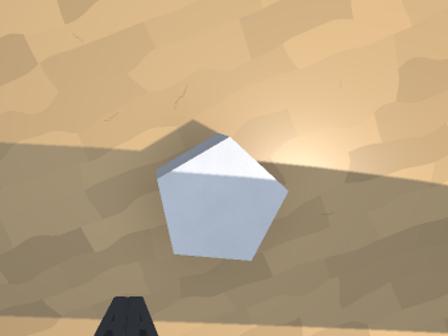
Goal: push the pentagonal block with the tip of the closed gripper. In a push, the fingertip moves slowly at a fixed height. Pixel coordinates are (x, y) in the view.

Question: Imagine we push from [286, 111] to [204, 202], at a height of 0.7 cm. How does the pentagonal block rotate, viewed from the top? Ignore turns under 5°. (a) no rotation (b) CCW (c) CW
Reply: a
